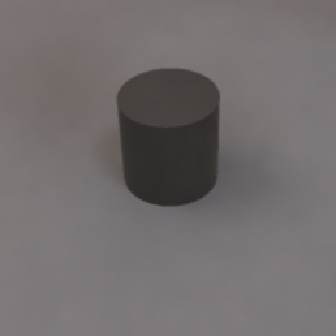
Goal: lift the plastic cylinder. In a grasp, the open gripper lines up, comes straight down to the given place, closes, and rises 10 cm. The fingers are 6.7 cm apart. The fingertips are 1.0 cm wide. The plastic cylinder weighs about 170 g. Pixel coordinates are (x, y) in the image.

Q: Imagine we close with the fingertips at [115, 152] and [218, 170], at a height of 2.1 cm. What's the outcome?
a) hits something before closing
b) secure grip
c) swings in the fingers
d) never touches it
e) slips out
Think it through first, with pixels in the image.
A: Way in: clear.
The fingers overlap it by 4.1 cm from their tips.
Width at the pads: 5.8 cm
Once gripped, the pads press on it about 20° from head-on.
Weight: about 170 g
Center of mass: [169, 136], 1.3 cm horizontally from the middle of where it's gripped
The pads can hold that.
Answer: b
